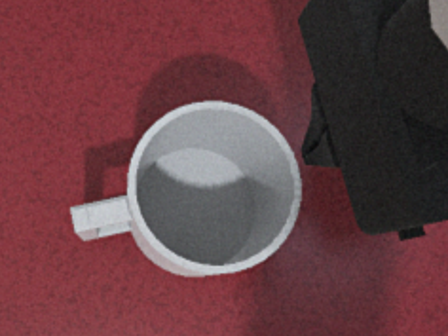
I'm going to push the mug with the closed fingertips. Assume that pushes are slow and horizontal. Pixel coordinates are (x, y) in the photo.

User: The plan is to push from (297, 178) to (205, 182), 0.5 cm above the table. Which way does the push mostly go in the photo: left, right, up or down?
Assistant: left

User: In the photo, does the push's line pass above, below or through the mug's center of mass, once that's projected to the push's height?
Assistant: Above it

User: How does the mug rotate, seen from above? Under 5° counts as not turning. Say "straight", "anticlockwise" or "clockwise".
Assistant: anticlockwise
